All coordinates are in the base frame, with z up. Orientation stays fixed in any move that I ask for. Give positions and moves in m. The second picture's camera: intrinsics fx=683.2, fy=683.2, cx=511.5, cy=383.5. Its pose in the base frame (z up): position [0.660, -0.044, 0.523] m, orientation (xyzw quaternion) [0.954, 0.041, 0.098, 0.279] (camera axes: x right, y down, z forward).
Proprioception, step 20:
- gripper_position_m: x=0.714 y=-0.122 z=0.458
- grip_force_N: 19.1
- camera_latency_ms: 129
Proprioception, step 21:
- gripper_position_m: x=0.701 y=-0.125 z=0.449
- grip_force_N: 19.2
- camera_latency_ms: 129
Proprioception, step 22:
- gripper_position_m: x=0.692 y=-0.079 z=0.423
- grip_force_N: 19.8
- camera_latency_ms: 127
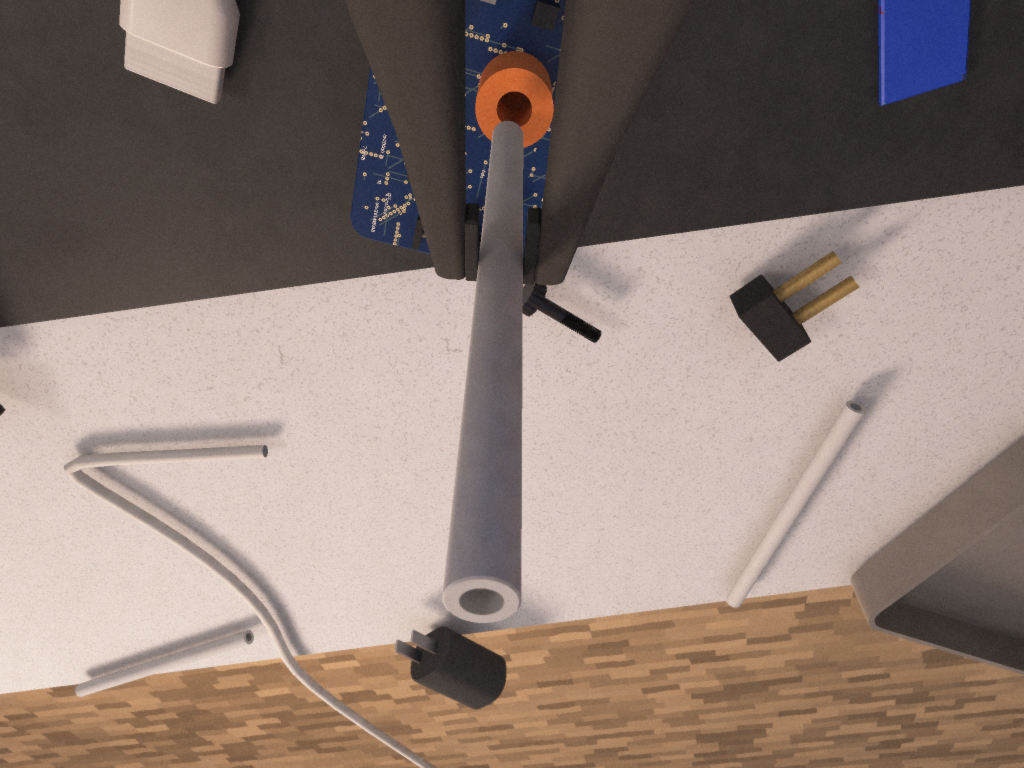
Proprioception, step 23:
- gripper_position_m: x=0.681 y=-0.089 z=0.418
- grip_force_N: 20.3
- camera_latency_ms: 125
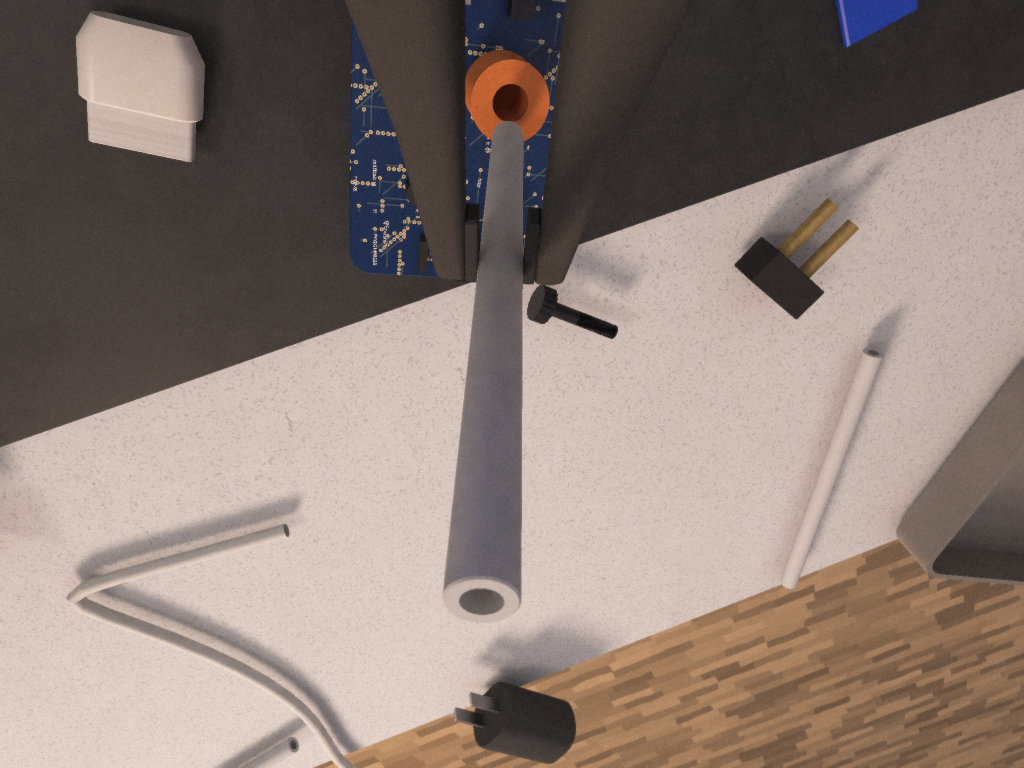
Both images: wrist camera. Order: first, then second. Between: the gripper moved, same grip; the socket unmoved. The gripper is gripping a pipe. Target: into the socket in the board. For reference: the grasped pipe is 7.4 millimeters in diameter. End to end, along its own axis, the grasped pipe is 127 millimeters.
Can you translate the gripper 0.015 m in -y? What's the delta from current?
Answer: x=0.000 y=-0.015 z=0.000
